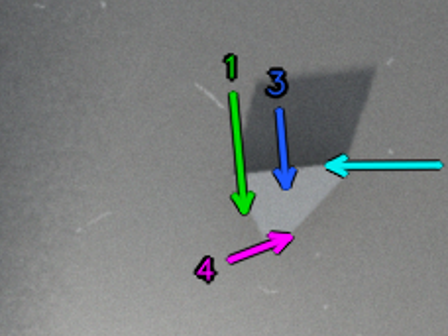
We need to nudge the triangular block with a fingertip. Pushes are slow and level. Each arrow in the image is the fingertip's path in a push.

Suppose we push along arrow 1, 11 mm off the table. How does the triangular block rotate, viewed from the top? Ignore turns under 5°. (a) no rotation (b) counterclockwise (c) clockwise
b
